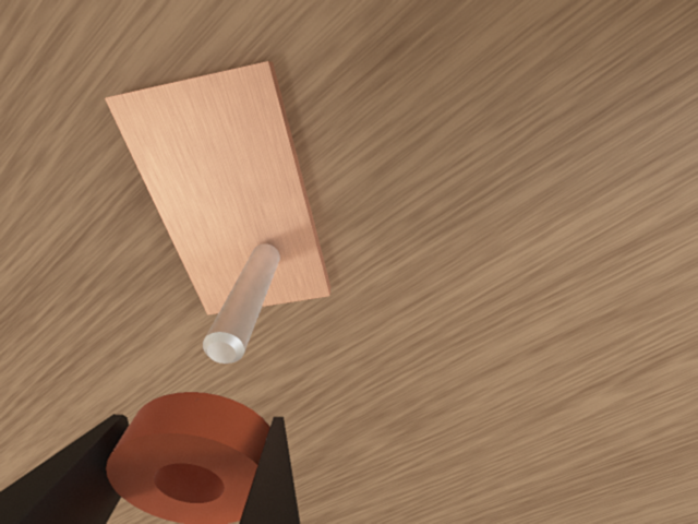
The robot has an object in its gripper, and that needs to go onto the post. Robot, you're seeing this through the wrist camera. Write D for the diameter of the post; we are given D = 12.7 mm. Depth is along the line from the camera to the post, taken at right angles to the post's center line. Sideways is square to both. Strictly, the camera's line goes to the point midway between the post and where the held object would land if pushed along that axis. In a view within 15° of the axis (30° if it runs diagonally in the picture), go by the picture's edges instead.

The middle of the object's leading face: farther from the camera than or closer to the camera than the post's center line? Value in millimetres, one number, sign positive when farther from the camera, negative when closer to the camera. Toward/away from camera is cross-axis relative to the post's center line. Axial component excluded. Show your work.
Leading end at (206, 440), post at (221, 352)
Gap along the axis ≈ 24.5 mm
Pushed straight on, it lands at (235, 367)
Its miss has a component of 9.4 px farther from the camera
Scale that way ≈ 2.36 px/mm
Offset = 9.4 / 2.36 = 4.0 mm
So: 4.0
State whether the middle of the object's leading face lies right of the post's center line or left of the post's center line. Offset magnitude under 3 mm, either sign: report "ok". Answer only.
right
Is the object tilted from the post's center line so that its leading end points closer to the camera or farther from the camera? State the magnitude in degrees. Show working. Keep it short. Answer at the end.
Leading end at (206, 440)
10 mm back along its center line: (190, 482)
If it were straight, that would be at (190, 482)
The difference has a component of 0.0 px closer to the camera
At about 2.54 px/mm, that's 0.0 / 2.54 = 0.0 mm
Its tail end leans asin(0.0 / 10) = 0° that way
So: 0°
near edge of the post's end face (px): (225, 342)
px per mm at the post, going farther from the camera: 2.4
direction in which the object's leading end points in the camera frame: [0.01, -0.47, 0.88]
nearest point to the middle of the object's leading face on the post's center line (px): (188, 424)
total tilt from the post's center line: 0°
